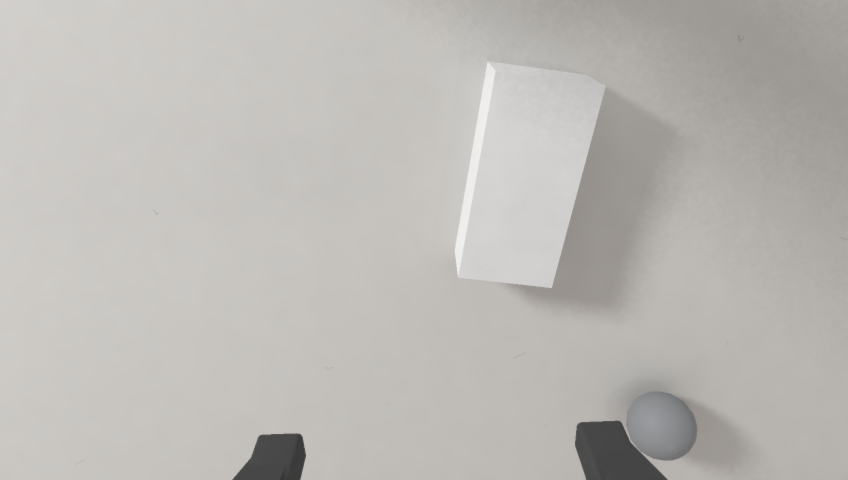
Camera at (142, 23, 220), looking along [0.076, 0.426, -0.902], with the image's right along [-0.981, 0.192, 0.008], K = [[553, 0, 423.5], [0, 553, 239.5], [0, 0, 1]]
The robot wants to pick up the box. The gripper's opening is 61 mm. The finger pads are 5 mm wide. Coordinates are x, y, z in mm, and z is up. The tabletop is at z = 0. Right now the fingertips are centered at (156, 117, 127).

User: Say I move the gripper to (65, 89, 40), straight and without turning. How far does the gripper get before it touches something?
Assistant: All the way
